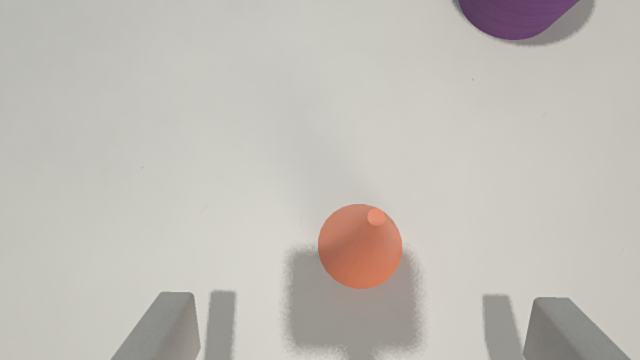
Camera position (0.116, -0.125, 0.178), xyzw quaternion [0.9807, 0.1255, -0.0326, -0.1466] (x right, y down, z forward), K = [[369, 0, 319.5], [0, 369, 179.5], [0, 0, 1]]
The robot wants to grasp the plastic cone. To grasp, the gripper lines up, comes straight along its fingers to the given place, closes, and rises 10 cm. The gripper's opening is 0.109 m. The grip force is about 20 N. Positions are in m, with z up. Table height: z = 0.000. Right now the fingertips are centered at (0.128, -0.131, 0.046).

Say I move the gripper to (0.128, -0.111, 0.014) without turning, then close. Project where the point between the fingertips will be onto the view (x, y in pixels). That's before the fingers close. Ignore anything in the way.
(365, 268)

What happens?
It's held firmly, and lifts cleanly.

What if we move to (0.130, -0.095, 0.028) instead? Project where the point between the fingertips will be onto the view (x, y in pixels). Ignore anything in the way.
(382, 230)

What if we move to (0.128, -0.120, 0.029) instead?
(363, 291)
